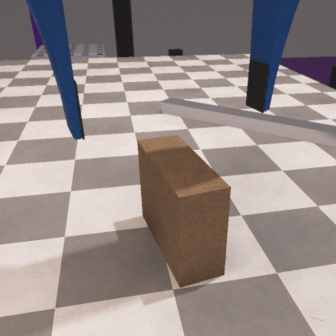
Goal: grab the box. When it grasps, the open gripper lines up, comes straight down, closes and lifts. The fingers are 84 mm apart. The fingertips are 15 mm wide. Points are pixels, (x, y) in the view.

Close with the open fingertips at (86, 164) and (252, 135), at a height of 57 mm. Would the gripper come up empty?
Yes
